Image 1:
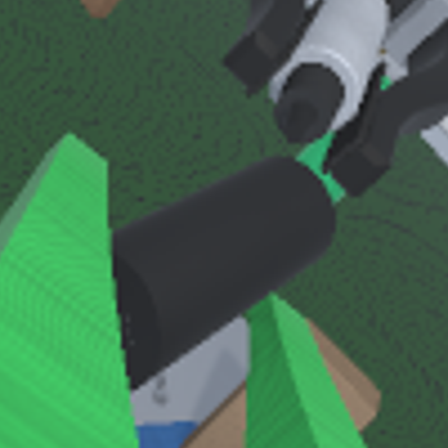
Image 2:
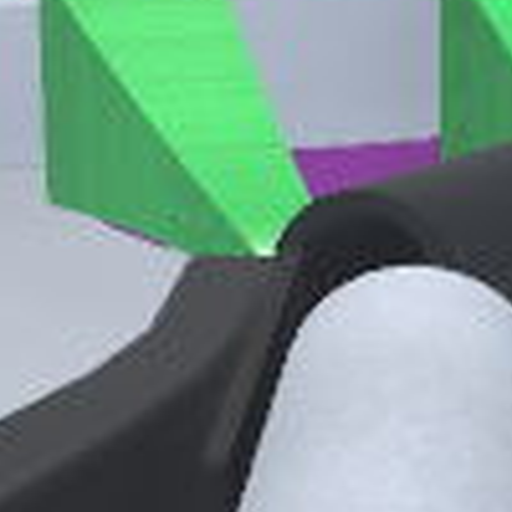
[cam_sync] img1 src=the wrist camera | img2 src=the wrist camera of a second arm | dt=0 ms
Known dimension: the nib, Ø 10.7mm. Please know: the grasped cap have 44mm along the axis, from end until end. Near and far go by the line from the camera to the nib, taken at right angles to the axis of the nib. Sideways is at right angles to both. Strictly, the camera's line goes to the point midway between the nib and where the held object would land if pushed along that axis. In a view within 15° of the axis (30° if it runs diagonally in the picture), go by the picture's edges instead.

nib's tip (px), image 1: (293, 133)
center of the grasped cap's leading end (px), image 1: (286, 210)
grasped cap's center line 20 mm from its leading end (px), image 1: (215, 252)
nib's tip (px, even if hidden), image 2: (425, 299)
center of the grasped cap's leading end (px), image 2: (361, 290)
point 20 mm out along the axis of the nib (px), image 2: (432, 230)
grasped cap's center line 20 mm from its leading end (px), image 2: (441, 255)
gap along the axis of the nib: 13.7 mm
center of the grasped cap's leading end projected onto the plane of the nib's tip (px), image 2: (349, 343)
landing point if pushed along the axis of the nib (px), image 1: (303, 171)

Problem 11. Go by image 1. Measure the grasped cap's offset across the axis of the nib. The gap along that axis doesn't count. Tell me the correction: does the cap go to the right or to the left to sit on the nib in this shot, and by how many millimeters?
To the left, 3.8 millimeters

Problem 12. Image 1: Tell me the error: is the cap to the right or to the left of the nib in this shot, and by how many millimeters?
To the right, 3.8 millimeters

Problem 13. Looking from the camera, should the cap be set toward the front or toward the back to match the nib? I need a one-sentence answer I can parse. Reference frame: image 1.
It should be set toward the front.

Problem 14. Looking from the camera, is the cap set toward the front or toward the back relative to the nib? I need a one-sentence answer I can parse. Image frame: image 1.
It is set toward the back.

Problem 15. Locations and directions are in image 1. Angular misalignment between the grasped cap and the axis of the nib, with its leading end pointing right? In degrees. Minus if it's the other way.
18

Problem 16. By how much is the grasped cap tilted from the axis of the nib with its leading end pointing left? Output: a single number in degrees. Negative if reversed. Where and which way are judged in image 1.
-18

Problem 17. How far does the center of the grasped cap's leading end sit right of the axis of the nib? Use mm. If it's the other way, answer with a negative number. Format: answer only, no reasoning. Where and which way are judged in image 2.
-4.8

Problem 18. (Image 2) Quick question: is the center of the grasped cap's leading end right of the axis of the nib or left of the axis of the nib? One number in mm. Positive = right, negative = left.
-4.8
